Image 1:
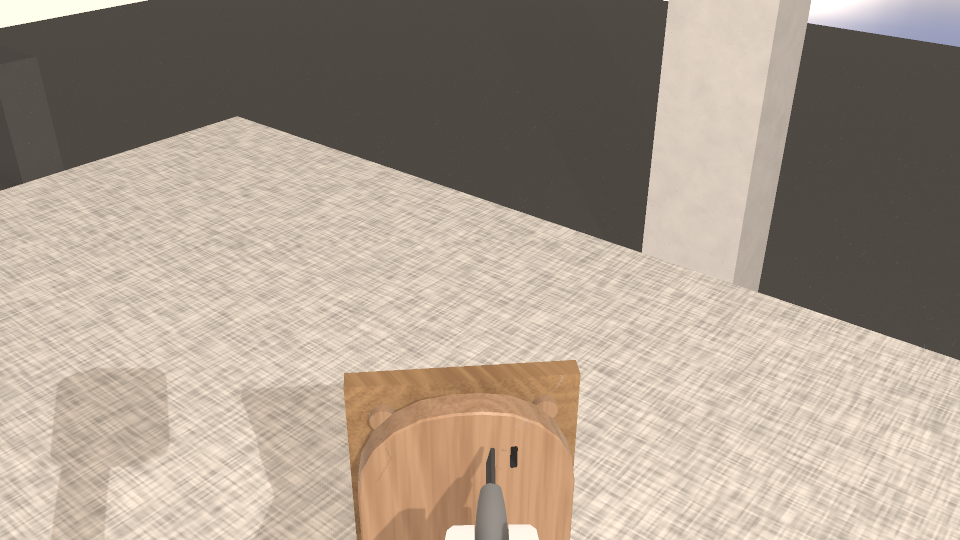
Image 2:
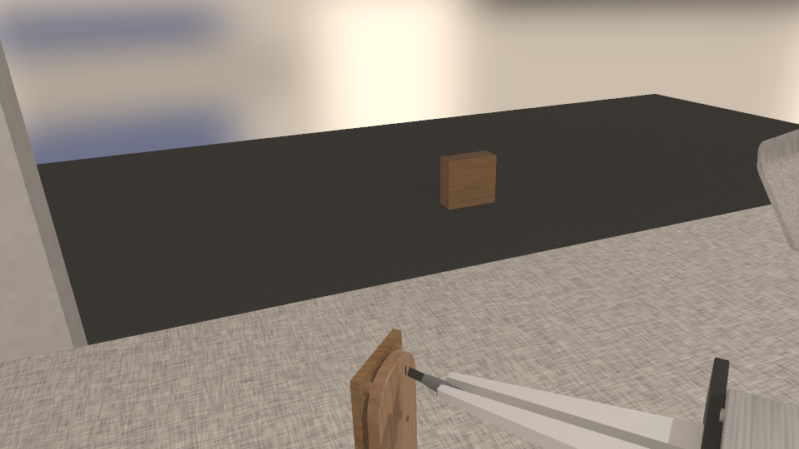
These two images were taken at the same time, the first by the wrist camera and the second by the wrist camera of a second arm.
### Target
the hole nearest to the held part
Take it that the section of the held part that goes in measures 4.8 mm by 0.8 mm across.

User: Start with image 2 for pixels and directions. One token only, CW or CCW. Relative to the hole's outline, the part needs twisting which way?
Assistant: CCW
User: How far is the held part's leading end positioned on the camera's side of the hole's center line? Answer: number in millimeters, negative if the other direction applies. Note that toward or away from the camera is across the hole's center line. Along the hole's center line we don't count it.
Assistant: 6.6
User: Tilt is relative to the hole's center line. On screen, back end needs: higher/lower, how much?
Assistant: Higher, 10.2°
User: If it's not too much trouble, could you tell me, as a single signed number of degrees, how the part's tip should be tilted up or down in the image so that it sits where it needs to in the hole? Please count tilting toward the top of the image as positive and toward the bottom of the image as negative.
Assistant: -10.2°
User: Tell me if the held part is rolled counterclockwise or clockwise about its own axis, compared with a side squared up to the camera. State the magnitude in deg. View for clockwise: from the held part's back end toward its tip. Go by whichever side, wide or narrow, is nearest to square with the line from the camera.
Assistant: Hard to tell from this view: probably between 4.0° clockwise and 43.0° counterclockwise. I'd look again from closer, or from another side.
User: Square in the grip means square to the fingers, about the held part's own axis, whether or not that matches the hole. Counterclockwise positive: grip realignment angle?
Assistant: +12.5°
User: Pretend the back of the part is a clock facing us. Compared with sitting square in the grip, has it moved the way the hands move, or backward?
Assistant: It has moved the way the hands move, 12.5°.
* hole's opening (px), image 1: (513,457)
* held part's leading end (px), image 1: (490,455)
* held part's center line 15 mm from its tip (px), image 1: (491,522)
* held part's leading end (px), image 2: (408,371)
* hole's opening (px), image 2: (405,370)
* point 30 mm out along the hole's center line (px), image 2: (462,385)
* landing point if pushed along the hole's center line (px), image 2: (401,369)
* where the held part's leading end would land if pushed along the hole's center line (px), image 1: (487,442)
